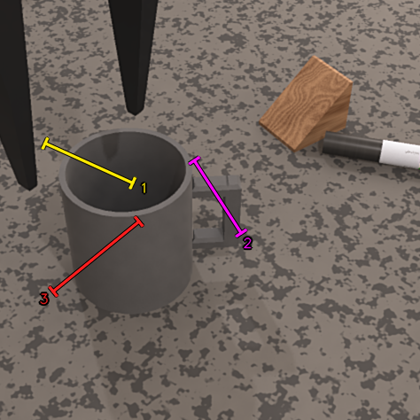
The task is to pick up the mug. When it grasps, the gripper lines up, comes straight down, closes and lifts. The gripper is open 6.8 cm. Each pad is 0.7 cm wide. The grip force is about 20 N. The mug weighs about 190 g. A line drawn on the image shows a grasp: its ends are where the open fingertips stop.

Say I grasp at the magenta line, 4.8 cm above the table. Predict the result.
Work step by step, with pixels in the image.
Open fingertips: (194, 160) and (241, 233)
Way in: clear.
The fingers overlap it by 2.1 cm from their tips.
Width at the pads: 1.4 cm
Once gripped, the pads press on it head-on.
Weight: about 190 g
Center of mass: (140, 227), 5.0 cm horizontally from the middle of where it's gripped
The pads can hold that.
Answer: It's held firmly, and lifts cleanly.
